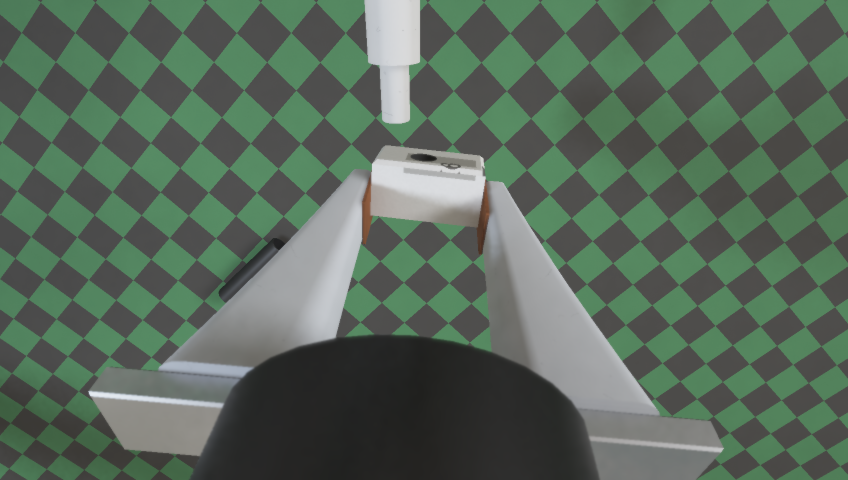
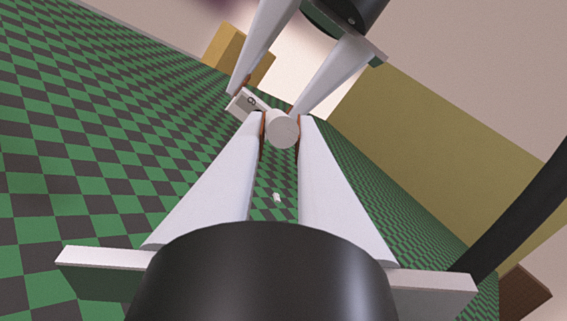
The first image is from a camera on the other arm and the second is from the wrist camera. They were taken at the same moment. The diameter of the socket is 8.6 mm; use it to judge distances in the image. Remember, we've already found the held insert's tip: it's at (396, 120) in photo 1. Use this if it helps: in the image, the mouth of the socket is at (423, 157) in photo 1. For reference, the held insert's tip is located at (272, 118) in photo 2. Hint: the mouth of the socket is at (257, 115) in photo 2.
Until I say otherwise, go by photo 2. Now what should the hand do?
Tilt the held insert's tail end 6.2° left, pivoting on its leading end. Move the held insert 11 mm left and 1 mm up in the image. Then guide it straight in.

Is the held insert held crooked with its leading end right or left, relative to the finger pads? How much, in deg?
Left, 6.2°
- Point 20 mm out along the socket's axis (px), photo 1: (429, 93)
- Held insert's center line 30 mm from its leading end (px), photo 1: (392, 6)
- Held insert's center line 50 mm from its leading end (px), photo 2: (280, 128)
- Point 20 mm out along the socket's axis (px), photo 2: (254, 118)
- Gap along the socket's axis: 12 mm
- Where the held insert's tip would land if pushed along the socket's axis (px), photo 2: (273, 116)
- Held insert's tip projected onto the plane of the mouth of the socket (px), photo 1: (393, 159)

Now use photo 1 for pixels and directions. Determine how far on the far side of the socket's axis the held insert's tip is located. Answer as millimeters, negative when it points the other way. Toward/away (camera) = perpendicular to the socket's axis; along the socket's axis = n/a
-5

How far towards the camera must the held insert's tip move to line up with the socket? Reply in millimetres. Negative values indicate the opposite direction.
-5
